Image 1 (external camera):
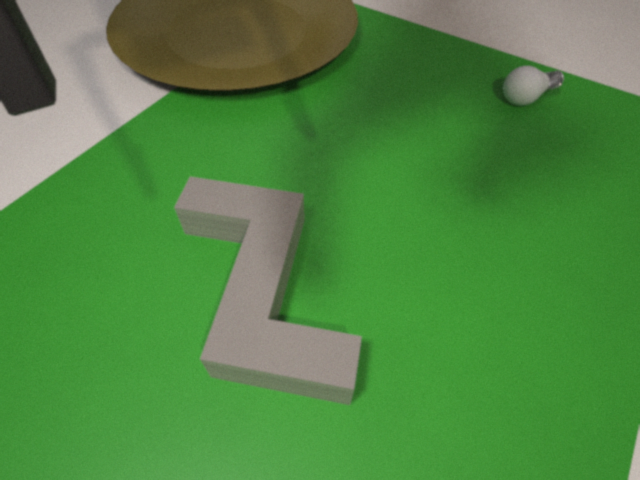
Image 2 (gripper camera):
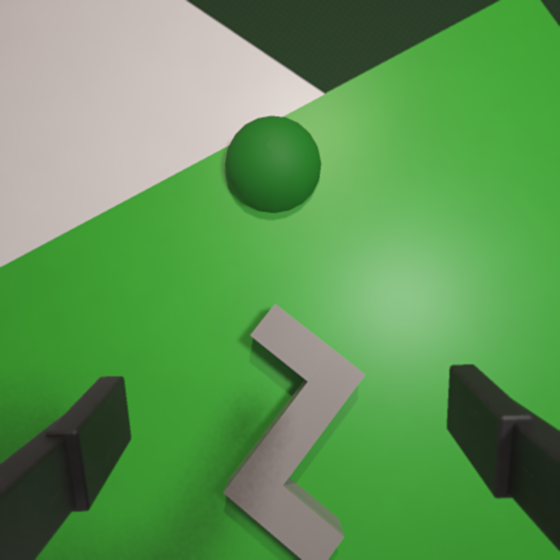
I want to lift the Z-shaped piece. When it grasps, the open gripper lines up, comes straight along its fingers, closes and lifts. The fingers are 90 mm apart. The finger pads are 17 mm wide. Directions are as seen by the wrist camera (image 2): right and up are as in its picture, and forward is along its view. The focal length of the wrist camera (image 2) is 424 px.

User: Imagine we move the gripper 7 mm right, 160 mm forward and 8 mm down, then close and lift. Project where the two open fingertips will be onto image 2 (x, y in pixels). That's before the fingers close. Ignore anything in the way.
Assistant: (225, 346) and (361, 342)

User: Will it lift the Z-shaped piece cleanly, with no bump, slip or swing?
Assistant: Yes
